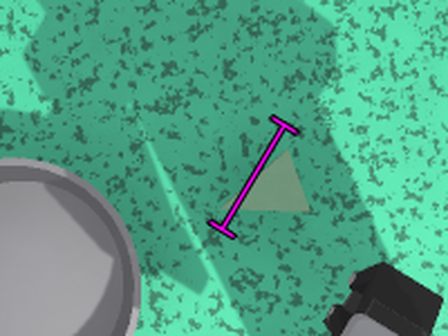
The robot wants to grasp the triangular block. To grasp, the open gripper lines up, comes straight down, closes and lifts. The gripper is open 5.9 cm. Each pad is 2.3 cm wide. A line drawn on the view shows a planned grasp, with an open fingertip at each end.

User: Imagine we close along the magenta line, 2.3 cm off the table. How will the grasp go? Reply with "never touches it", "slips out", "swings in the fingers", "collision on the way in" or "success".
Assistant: success
